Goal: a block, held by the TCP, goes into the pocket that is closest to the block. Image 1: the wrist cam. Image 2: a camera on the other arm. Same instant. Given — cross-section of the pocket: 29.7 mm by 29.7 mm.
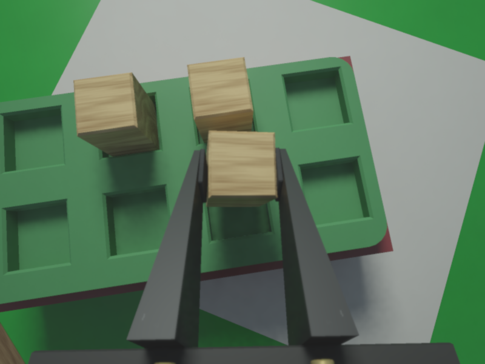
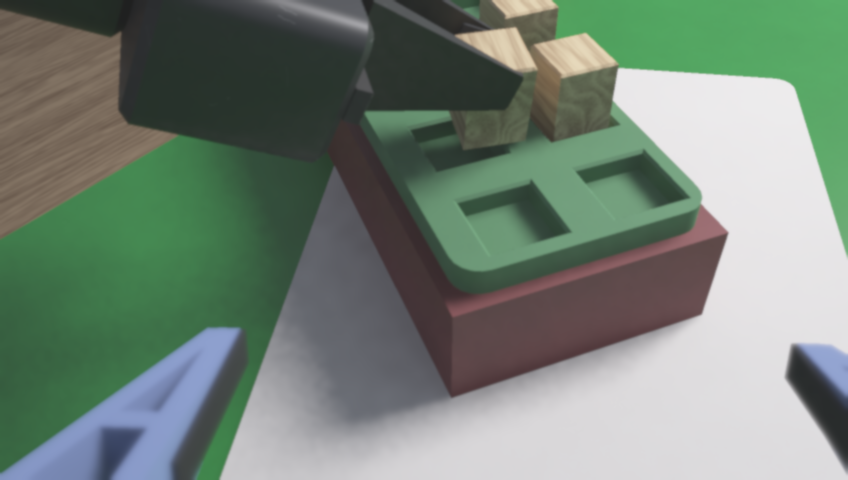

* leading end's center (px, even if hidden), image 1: (232, 181)
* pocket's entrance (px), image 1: (237, 206)
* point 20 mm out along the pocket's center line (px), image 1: (236, 202)
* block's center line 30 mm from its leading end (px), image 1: (240, 167)
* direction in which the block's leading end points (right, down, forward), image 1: [-0.14, 0.17, 0.98]
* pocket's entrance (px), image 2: (457, 139)
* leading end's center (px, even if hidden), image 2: (485, 125)
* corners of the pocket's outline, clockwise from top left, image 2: (409, 127), (476, 111), (507, 152), (437, 170)
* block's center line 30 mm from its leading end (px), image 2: (492, 65)
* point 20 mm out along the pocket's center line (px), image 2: (458, 97)
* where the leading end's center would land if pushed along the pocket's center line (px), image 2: (484, 131)
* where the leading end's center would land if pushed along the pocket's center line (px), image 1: (232, 182)
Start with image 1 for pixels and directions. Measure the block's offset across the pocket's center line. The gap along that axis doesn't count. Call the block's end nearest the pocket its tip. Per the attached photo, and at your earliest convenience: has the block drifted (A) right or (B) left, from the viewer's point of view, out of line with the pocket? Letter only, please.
B
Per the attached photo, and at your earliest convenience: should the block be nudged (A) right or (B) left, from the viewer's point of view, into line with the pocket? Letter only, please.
A
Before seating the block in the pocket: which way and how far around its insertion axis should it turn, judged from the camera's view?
counterclockwise 8°
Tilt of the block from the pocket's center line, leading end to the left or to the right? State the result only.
left
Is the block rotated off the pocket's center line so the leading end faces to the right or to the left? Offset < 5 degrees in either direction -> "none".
left
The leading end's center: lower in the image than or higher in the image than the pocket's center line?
higher
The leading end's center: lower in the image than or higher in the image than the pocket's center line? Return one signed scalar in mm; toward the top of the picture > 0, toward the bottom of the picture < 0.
11.9
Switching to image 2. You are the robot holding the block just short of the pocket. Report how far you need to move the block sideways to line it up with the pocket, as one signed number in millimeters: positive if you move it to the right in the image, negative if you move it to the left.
-10.8 mm
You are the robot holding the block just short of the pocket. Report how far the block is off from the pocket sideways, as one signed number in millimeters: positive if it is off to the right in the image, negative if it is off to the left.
+10.8 mm
